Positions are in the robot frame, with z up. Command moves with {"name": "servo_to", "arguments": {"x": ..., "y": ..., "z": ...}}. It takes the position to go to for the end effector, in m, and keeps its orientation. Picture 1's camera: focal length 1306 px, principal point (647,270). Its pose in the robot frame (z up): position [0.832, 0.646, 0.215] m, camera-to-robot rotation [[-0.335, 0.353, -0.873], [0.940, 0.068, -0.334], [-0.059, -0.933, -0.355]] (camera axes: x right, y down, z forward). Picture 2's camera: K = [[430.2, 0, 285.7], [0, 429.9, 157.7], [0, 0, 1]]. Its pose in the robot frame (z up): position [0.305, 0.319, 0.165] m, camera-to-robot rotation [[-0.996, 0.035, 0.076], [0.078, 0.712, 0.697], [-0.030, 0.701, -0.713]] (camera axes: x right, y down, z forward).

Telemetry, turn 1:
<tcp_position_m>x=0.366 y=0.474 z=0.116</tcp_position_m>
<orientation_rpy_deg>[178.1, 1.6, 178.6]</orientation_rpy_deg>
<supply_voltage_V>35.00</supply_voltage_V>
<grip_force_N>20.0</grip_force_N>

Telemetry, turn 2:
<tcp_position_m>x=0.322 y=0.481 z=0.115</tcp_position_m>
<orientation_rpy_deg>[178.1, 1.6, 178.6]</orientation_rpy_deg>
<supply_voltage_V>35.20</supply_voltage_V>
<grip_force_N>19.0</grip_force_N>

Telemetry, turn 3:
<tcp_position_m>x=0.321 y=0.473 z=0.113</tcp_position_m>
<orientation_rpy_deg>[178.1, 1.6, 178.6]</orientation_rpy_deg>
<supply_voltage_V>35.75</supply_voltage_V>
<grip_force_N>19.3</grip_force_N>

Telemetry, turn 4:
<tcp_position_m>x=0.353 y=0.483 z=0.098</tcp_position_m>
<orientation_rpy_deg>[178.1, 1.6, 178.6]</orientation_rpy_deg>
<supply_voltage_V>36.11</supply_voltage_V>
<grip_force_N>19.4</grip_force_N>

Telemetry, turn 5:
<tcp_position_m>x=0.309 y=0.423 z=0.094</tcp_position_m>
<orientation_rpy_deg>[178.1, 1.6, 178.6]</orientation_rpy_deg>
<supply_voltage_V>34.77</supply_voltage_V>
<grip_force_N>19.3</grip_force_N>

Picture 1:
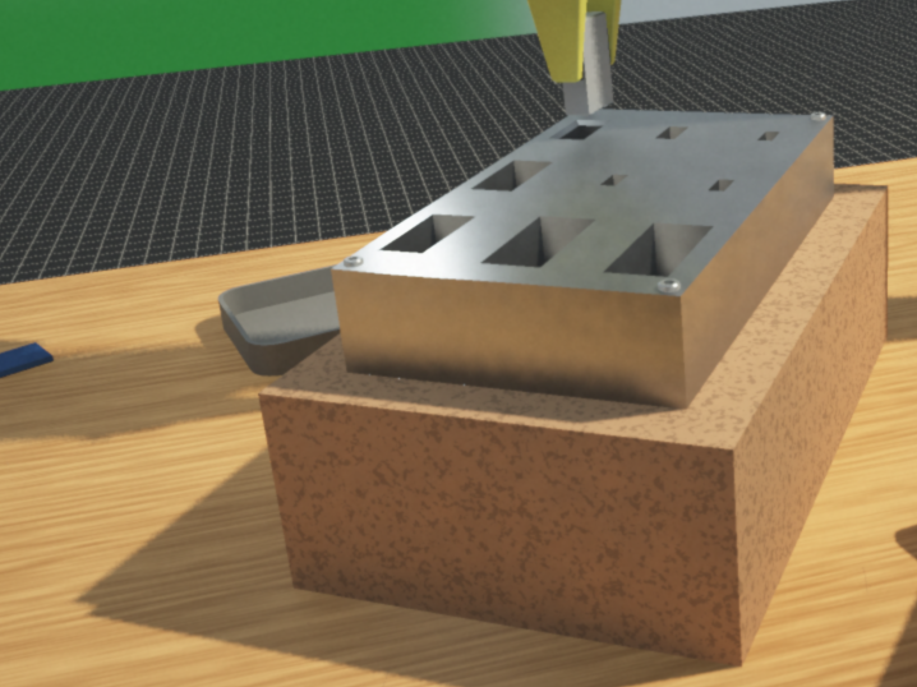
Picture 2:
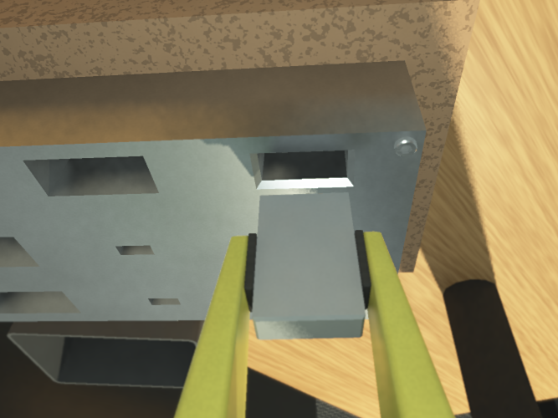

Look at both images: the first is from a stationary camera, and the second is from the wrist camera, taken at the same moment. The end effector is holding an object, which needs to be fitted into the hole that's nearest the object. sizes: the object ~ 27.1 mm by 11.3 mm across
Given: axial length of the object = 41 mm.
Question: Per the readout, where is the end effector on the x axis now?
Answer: 0.309 m
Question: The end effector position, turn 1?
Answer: x=0.366 y=0.474 z=0.116
